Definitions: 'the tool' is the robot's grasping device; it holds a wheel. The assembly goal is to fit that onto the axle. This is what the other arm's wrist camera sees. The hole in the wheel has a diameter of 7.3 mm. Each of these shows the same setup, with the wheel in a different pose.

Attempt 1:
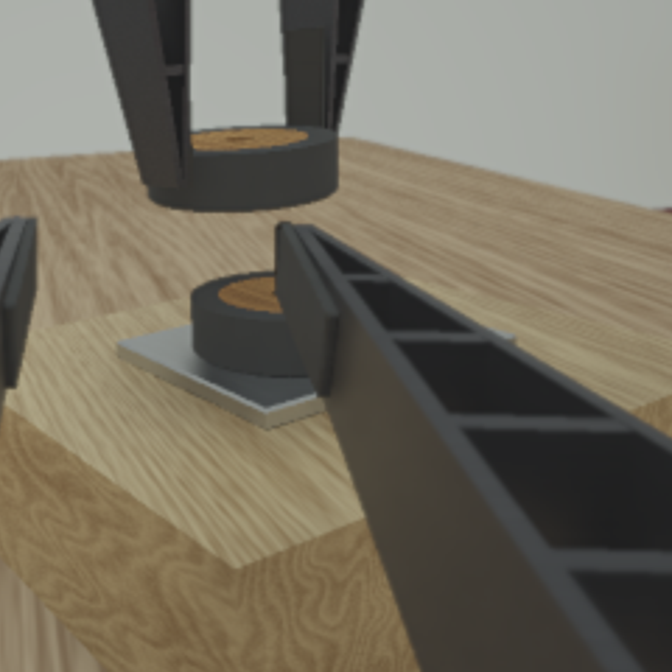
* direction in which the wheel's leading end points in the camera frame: [0.07, 0.97, 0.23]

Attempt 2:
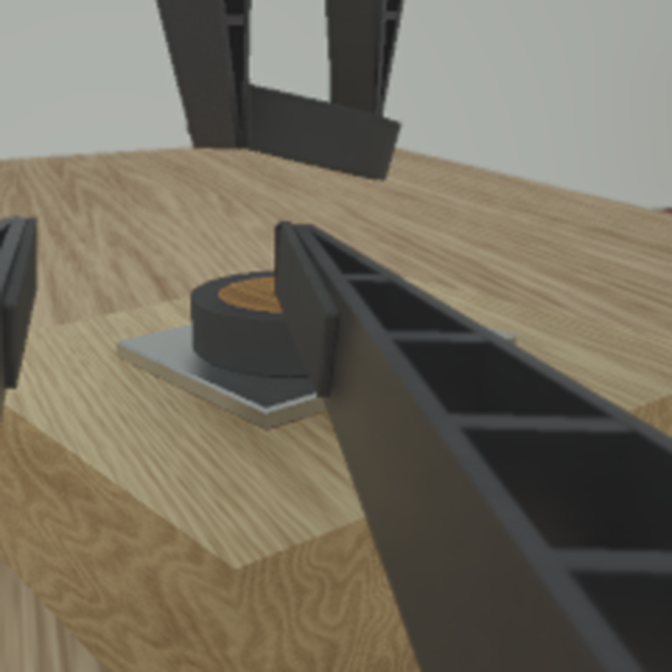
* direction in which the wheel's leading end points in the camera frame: [-0.23, 0.96, 0.14]

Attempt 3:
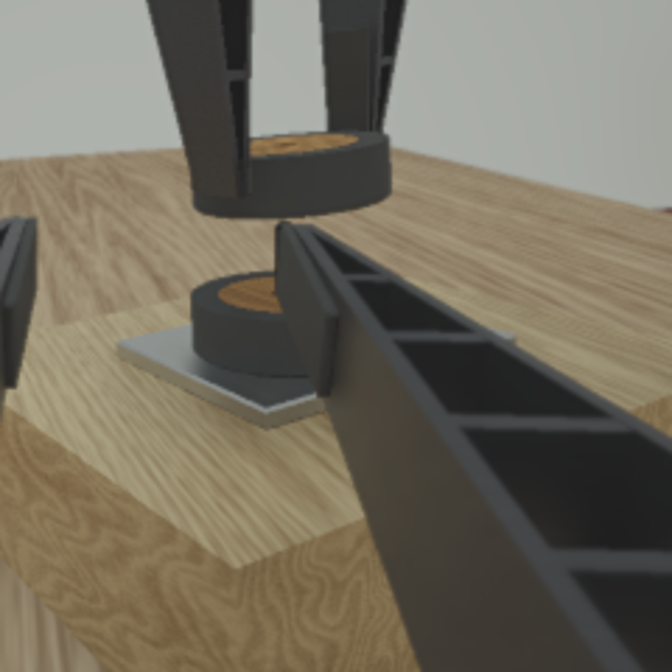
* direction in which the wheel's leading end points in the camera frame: [0.11, 0.98, 0.19]

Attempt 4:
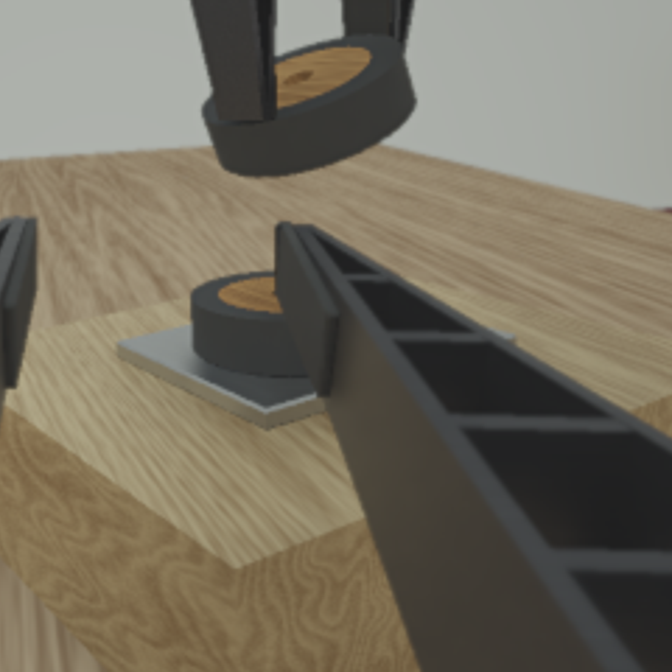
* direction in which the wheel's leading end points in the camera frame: [0.37, 0.85, 0.38]

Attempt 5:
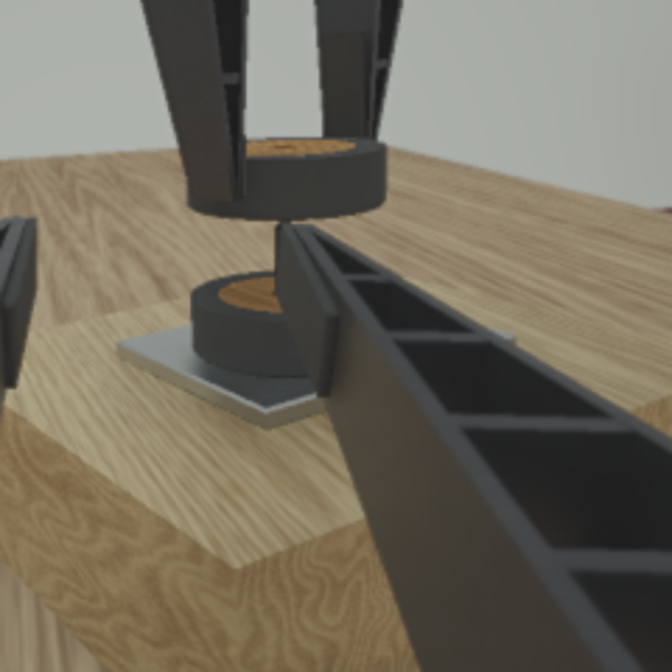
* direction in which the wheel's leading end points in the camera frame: [0.05, 0.98, 0.20]

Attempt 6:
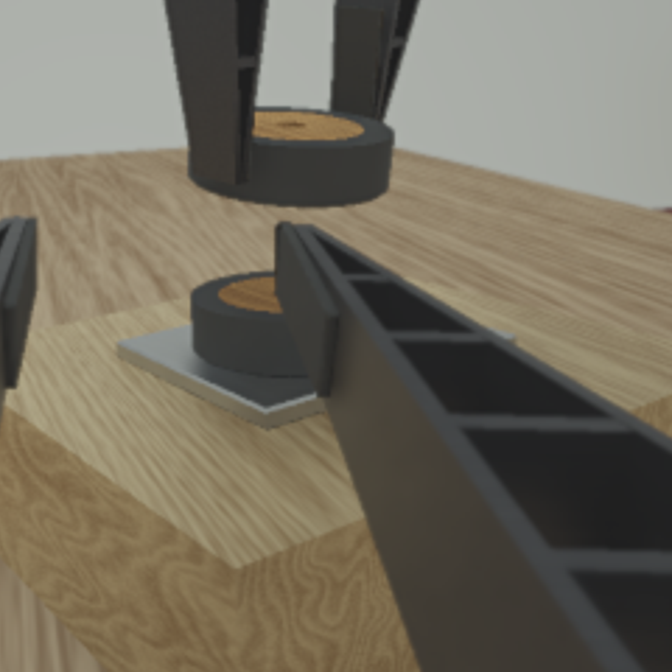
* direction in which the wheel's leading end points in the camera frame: [-0.02, 0.95, 0.31]

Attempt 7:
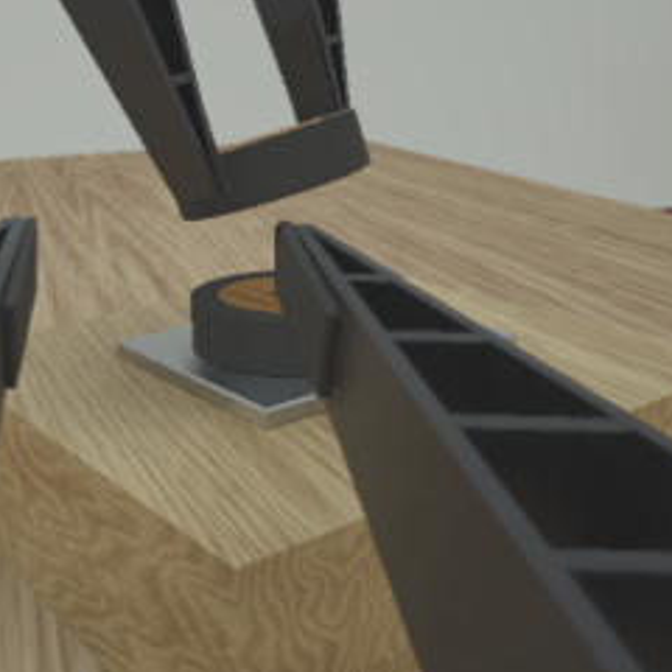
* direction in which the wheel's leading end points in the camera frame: [0.31, 0.95, 0.07]
